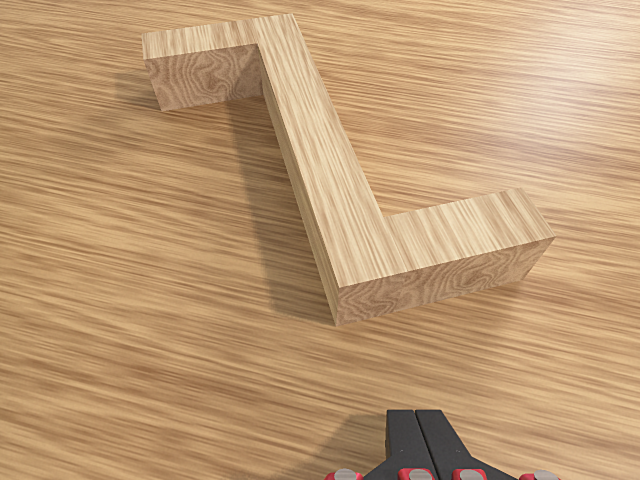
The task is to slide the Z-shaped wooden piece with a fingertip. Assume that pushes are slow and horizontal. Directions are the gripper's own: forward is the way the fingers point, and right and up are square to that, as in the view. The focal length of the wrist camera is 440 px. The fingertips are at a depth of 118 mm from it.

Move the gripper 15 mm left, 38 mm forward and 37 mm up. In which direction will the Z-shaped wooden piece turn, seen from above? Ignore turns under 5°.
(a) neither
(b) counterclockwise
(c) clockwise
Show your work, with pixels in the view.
The push goes from (413, 428) to (349, 261).
In the view, it goes mostly up.
The center of mass is at (310, 142). Projected to the push's height, it's at (310, 151).
The push's line passes through the center of mass.
Pushing up, through the center of mass, slides it with almost no turn.
Answer: a
